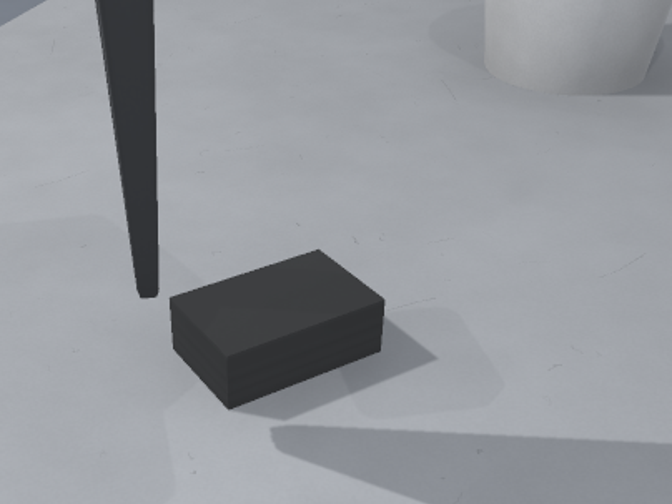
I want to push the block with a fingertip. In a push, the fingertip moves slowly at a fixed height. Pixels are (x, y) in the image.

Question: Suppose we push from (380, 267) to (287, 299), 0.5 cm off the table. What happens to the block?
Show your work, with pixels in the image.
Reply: In the image, it goes mostly left.
The center of mass is at (276, 324). Projected to the push's height, it's at (276, 332).
The push's line passes above the center of mass.
Pushing left, above the center of mass, turns it counterclockwise.
Answer: It slides, and turns counterclockwise by about 10° (seen from above).
